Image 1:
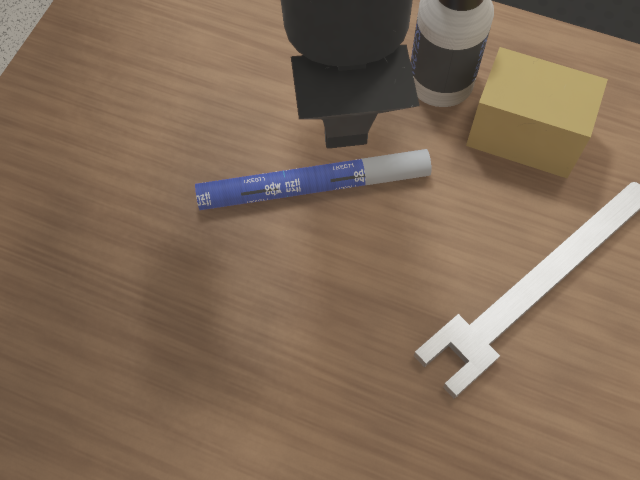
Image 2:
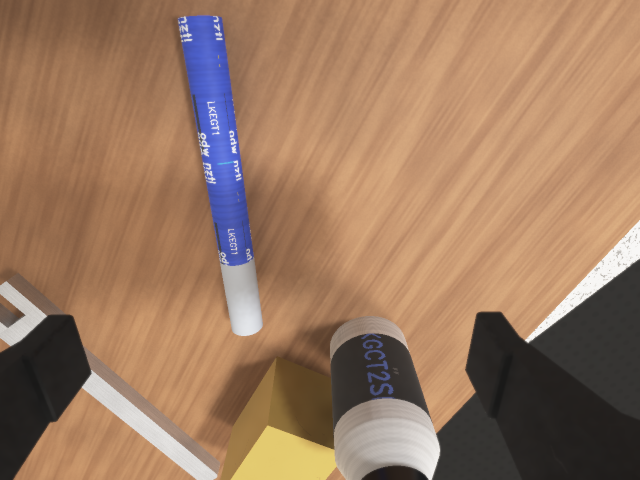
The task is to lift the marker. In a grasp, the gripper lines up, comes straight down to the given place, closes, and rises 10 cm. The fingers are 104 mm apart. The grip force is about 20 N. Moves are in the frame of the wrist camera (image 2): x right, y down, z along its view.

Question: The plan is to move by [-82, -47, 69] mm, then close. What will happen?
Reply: A finger hits the marker on the way in.

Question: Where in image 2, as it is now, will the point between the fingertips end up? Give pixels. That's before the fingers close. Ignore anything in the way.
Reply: [111, 196]
